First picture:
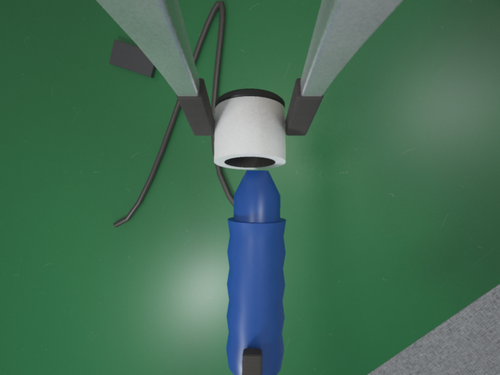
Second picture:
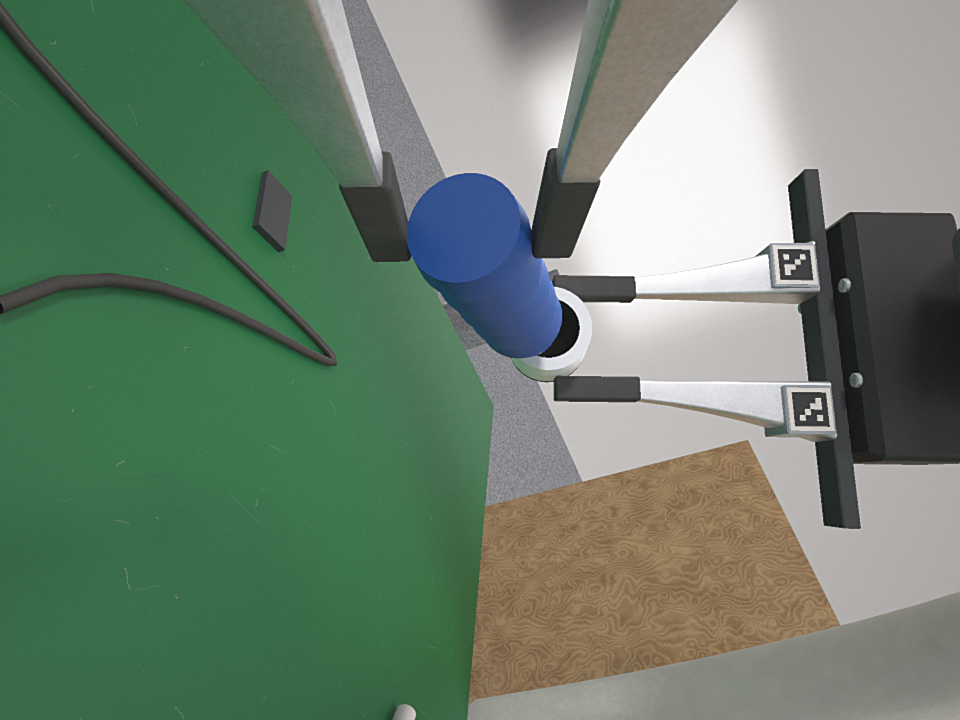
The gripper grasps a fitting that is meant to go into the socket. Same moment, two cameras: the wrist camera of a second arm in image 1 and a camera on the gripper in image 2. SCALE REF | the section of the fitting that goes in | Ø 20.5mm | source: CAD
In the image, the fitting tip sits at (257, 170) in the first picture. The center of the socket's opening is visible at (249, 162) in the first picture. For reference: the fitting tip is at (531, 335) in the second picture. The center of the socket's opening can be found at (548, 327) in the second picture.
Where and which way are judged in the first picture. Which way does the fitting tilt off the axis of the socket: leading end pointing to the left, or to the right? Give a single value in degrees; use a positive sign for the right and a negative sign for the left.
1
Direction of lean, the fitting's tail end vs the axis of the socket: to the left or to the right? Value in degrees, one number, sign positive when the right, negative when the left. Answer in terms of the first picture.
-1
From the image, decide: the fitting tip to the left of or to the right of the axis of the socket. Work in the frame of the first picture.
right
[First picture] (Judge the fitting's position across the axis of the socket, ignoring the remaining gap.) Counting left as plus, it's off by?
-3 mm
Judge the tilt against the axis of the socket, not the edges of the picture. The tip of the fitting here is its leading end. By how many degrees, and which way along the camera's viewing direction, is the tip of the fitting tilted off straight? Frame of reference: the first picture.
9° toward the camera
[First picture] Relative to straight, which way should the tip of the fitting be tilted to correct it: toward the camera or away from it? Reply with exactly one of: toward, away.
away
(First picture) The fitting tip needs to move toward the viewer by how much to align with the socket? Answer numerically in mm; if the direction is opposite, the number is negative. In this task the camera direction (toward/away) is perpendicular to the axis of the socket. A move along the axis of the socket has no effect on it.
6
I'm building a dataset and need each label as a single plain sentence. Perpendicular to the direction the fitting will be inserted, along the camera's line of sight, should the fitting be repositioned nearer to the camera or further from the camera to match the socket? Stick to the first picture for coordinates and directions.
It should be repositioned nearer to the camera.
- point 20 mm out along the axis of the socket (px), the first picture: (249, 210)
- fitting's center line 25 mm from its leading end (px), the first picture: (256, 227)
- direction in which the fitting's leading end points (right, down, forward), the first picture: [0.01, -1.00, -0.02]
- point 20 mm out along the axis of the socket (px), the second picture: (550, 310)
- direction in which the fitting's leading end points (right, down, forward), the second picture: [0.25, 0.21, 0.95]
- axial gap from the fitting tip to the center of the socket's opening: 2 mm
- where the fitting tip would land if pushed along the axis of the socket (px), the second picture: (531, 337)
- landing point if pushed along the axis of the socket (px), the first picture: (257, 165)
